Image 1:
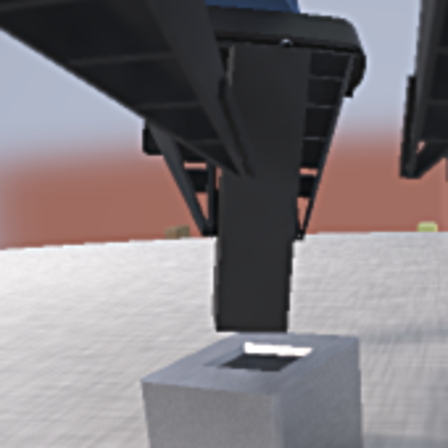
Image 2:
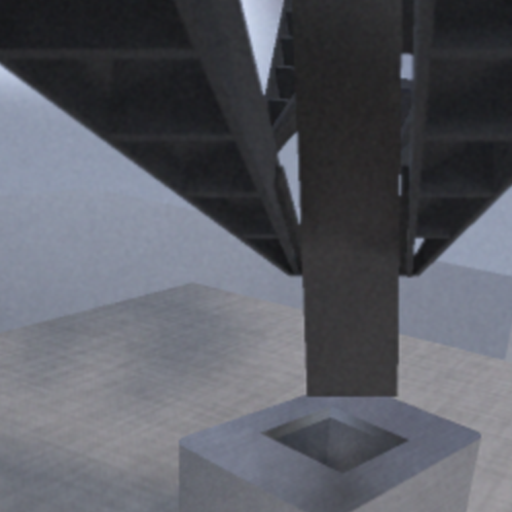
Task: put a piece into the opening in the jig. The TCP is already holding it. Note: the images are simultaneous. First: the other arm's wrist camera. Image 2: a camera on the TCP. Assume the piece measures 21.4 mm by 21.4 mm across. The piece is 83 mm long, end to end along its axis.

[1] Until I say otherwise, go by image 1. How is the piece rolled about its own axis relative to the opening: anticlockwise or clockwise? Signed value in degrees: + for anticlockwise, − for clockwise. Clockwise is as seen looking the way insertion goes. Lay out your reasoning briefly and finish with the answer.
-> Across its lower end, its midline runs from (213, 321) to (282, 323)
Matched to the opening, that would run from (219, 316) to (278, 329)
So it's rolled about 36° anticlockwise
Answer: 36
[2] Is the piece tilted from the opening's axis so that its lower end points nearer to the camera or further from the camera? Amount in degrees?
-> 4 deg further
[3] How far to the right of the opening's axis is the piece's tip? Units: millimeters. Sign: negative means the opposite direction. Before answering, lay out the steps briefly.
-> Lower end at (248, 322), opening at (259, 357)
Gap along the axis ≈ 12.7 mm
Pushed straight in, it lands at (251, 362)
Its miss has a component of 8.4 px to the left
Scale that way ≈ 3.15 px/mm
Offset = 8.4 / 3.15 = 2.7 mm
Answer: -2.7
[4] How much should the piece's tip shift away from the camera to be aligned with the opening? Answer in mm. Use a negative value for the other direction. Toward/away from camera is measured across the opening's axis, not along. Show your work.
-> Image 1: lower end at (248, 322), opening at (259, 357)
Image 2: lower end at (354, 383), opening at (336, 436)
Let g be the gap along the axis, d the offset away from image 1's camera, and s the offset to the right in image 1
s ≈ -2.7 mm
In image 1 it looks 10.9 mm out along the axis: 0.96 g + 0.27 d = 10.9
In image 2 it looks 13.5 mm out along the axis: 0.9 g - 0.43 d + 0.06 s = 13.5
Solving: g = 12.8 mm, d = -5.0 mm
Answer: 5.0
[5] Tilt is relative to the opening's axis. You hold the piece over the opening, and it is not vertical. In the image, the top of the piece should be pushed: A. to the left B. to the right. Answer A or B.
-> A
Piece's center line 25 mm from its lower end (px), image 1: (253, 242)
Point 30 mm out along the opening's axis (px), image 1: (252, 264)
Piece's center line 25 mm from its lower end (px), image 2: (353, 281)
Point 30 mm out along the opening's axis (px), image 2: (347, 320)
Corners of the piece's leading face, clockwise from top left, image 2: (316, 371), (397, 372), (398, 397), (306, 396)
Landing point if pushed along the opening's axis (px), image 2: (349, 430)
